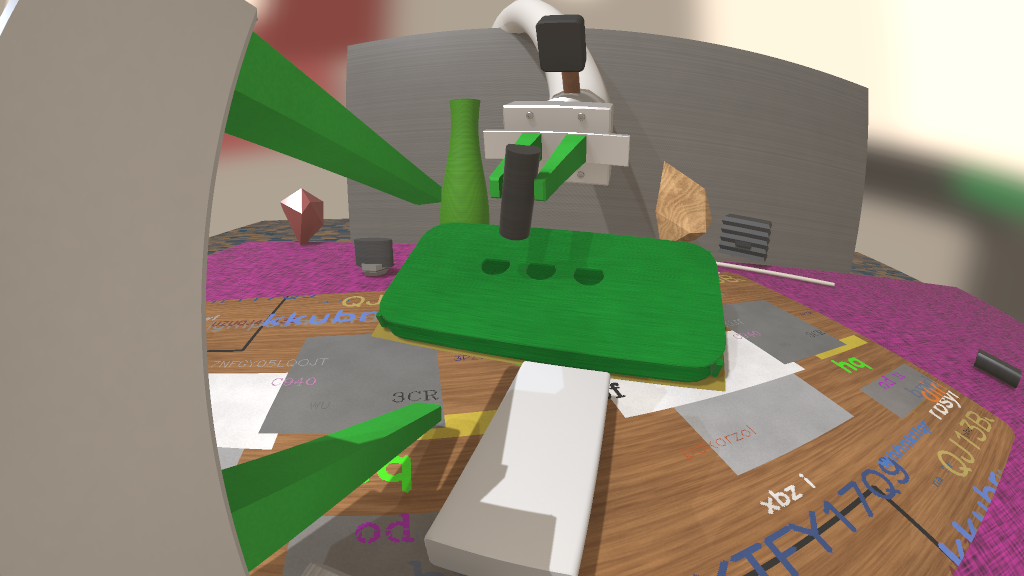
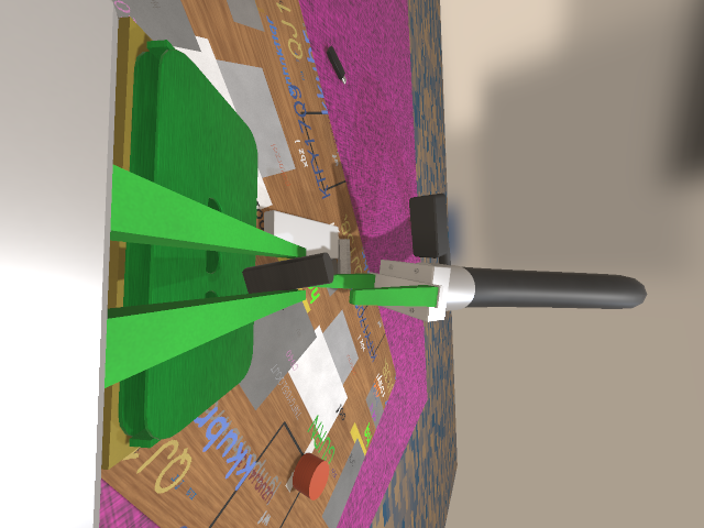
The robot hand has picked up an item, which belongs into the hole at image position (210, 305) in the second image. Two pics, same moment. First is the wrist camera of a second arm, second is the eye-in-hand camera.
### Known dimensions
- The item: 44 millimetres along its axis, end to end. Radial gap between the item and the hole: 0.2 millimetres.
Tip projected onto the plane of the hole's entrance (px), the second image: (210, 281)
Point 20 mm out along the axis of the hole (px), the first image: (489, 235)
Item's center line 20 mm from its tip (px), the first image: (518, 195)
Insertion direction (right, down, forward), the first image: [0.12, 0.70, 0.70]
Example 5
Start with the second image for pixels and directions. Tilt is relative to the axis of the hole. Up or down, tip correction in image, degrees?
Up 9°
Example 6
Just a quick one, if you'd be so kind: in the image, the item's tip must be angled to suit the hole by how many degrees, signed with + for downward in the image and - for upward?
-9°
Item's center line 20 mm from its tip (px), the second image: (284, 275)
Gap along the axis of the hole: 22 mm
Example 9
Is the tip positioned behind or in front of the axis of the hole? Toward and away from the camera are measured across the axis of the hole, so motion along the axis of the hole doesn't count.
In front
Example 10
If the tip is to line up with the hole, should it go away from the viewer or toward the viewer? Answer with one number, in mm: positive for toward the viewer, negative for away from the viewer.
-2
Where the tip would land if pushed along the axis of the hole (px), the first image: (519, 265)
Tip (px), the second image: (250, 281)
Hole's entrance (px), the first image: (495, 264)
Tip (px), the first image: (514, 232)
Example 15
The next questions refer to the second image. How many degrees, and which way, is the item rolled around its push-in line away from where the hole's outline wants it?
14° counterclockwise.
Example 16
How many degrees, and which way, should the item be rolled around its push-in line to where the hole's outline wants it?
14° clockwise.
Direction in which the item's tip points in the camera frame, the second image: [-0.96, 0.17, 0.22]
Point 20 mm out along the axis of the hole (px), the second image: (246, 306)
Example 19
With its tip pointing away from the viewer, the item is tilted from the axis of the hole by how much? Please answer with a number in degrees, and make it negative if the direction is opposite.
9
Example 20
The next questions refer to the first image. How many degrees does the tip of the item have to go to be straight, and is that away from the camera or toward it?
4°, away from the camera
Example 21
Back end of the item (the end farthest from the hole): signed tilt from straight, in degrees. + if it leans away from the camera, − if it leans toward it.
4°
